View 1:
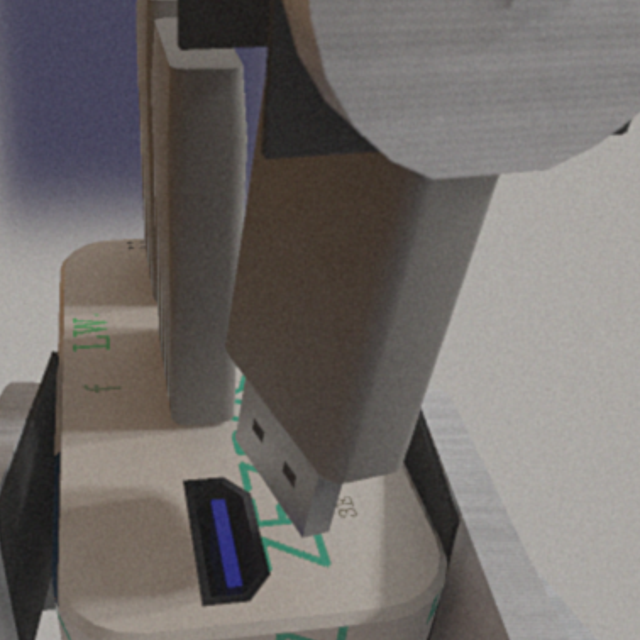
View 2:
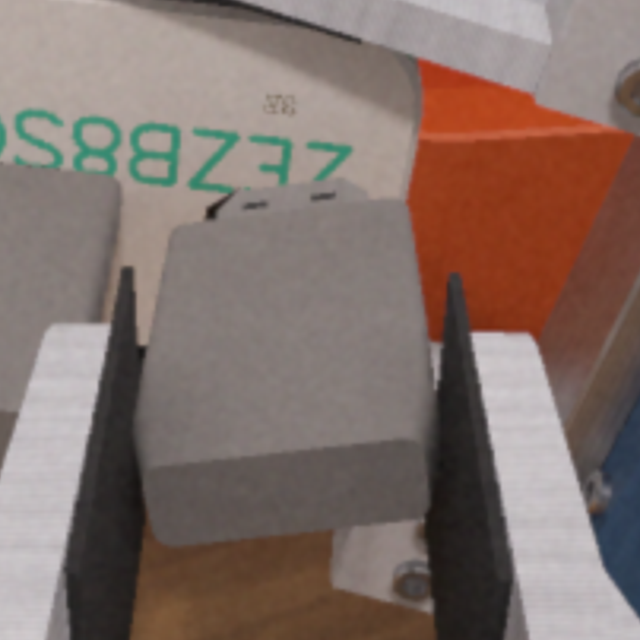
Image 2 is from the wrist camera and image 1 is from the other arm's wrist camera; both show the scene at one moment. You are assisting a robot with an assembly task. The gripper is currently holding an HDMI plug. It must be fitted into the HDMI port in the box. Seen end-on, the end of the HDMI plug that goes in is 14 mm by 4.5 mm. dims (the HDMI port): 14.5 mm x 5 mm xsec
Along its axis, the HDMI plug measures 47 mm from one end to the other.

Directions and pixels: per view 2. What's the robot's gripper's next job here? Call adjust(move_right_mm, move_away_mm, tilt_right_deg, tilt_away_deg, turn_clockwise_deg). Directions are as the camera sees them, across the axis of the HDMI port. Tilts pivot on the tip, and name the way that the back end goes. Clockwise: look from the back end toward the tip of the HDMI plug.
adjust(-0.5, 5.6, 0, 6, 15)
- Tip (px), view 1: [287, 482]
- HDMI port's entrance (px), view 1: [226, 535]
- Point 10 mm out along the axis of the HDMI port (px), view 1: [229, 458]
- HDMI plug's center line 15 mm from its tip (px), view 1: [318, 347]
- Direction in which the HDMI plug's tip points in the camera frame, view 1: [-0.12, 0.80, 0.59]
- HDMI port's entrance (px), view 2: [287, 225]
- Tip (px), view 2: [292, 205]
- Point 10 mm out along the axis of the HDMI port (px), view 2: [287, 278]
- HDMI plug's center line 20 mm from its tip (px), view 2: [290, 302]
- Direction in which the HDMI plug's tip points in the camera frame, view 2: [0.02, -0.49, 0.87]
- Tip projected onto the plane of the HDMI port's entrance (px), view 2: [293, 174]
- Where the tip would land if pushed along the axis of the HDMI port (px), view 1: [282, 528]
